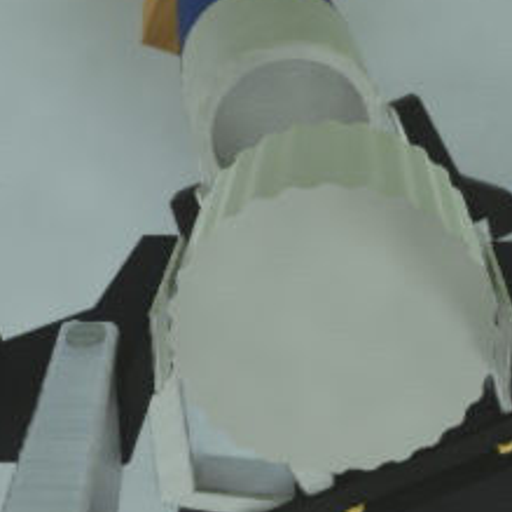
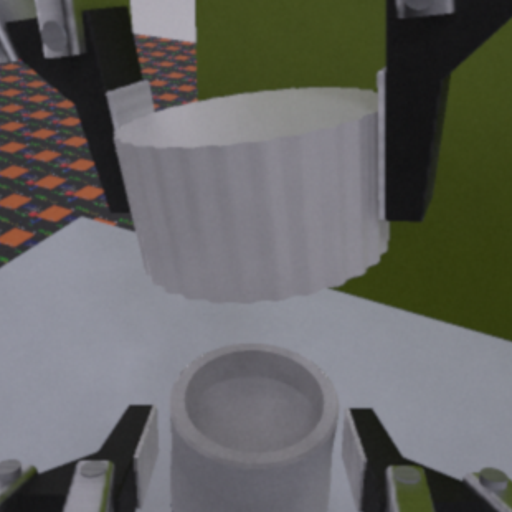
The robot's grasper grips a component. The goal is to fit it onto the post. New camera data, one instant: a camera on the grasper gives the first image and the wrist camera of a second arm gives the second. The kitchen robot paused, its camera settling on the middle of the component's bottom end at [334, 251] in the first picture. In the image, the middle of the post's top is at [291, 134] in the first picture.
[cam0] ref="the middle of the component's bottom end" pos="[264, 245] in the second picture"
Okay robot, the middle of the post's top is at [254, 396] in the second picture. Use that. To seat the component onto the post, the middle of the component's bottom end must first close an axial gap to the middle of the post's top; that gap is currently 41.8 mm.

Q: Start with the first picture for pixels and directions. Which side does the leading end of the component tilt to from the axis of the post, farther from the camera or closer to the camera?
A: farther
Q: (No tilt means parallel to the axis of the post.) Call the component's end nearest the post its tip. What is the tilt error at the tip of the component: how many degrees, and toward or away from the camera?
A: 8° away from the camera
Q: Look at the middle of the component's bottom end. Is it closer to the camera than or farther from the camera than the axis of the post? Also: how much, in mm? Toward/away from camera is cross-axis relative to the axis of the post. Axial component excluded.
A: 1.6 mm farther
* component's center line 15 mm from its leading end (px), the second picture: [255, 165]
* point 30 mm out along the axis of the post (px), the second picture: [259, 291]
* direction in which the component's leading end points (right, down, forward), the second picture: [0.12, 0.87, 0.49]
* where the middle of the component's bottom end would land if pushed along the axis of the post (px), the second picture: [256, 401]
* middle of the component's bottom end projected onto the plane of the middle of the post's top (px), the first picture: [296, 140]
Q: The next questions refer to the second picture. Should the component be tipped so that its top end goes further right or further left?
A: right
